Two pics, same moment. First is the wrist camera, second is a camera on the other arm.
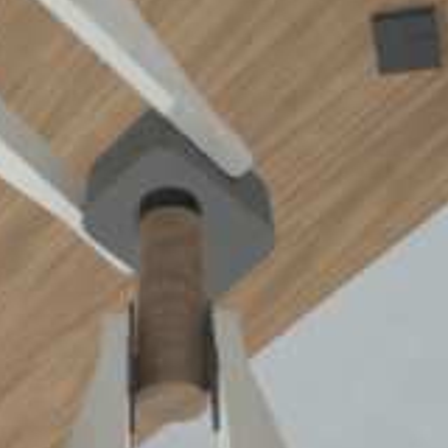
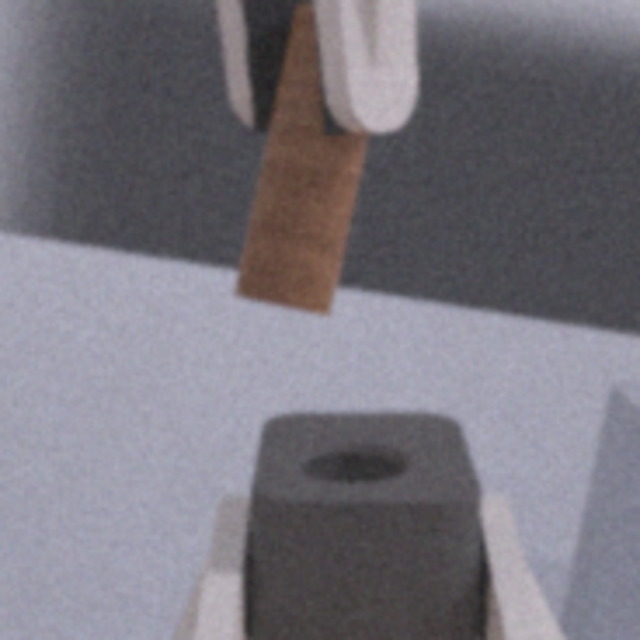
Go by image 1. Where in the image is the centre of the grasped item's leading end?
(172, 228)

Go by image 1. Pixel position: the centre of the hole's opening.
(170, 216)

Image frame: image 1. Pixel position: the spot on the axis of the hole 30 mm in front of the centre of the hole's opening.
(170, 305)

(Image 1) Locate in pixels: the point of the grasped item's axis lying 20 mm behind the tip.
(171, 317)

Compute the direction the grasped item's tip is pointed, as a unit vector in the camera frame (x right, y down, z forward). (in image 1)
[0.02, -0.64, 0.77]

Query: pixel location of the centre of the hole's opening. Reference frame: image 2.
(352, 461)

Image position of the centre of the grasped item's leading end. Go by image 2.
(281, 305)

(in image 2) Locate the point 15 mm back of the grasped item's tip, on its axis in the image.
(307, 185)

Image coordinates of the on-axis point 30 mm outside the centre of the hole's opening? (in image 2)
(352, 232)

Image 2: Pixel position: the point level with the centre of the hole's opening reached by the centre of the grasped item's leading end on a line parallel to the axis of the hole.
(282, 481)

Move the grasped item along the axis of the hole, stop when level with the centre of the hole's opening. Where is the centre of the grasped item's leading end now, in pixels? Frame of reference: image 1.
(171, 169)

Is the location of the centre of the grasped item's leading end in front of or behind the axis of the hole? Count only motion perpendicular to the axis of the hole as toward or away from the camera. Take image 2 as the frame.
In front

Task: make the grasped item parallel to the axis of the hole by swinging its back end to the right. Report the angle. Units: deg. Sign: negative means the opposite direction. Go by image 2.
-12

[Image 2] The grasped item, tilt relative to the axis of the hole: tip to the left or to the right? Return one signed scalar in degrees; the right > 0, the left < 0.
-12

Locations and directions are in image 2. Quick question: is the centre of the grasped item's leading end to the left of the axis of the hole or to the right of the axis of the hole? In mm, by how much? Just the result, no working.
9 mm left

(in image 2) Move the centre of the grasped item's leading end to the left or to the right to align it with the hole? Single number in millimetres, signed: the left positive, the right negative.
-9

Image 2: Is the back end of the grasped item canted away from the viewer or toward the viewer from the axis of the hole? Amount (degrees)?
11° away

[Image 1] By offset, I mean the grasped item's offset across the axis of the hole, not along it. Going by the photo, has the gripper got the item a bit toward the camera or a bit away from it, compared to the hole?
A bit toward the camera, 11 mm.

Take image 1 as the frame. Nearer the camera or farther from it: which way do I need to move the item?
Farther from it.
